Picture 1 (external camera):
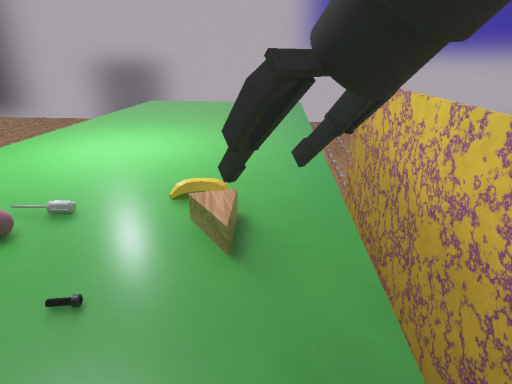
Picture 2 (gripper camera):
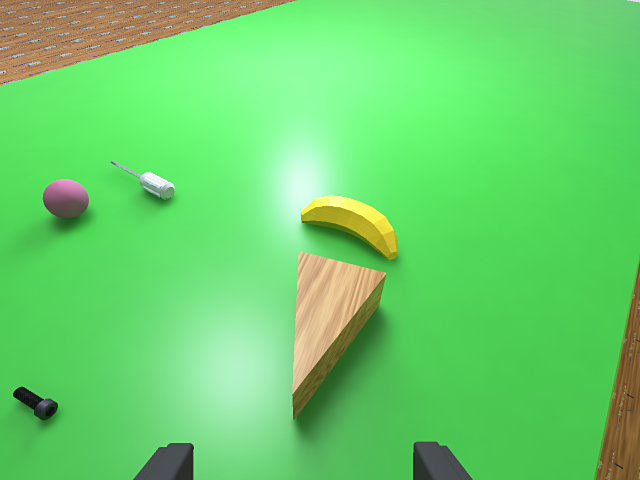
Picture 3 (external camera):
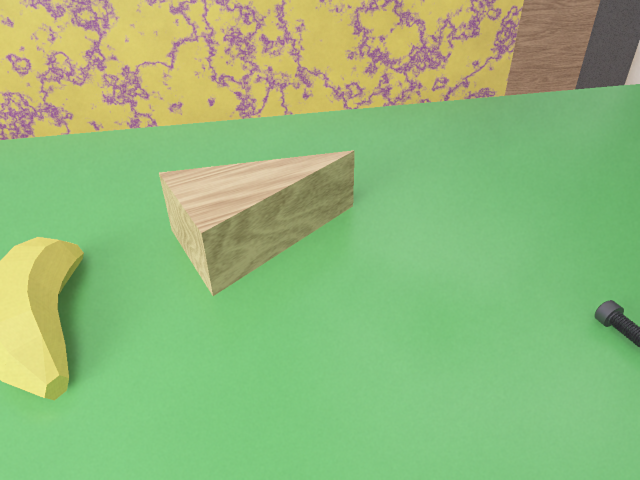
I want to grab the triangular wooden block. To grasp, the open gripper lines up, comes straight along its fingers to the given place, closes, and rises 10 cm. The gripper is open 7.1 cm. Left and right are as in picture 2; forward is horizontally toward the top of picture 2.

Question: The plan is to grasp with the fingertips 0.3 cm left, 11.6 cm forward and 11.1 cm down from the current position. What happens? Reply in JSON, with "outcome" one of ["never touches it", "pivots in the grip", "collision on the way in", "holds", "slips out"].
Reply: {"outcome": "holds"}
